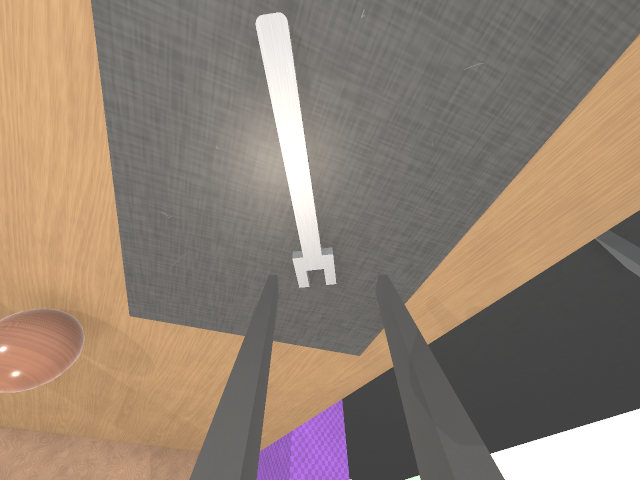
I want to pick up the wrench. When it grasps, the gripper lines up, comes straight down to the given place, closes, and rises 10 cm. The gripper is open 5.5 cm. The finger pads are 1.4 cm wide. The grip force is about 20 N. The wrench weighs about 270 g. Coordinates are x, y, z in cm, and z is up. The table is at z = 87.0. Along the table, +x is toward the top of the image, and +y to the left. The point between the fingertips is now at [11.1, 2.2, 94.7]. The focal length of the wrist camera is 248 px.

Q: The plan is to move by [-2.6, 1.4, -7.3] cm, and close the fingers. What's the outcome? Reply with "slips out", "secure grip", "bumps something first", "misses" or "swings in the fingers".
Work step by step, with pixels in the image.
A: Open fingertips: [273, 241] and [338, 241]
Their height above the table: 0.5 cm
Way in: clear.
The fingers overlap it by 0.5 cm from their tips.
Width at the pads: 1.7 cm
Once gripped, the pads press on it head-on.
Weight: about 270 g
Center of mass: [303, 201], 3.8 cm horizontally from the middle of where it's gripped
The pads can hold that.
Answer: secure grip

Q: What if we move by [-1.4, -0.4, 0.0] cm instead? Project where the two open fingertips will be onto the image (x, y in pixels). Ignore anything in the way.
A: [287, 299] and [380, 298]

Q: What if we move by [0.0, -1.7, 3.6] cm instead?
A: [309, 341] and [433, 340]
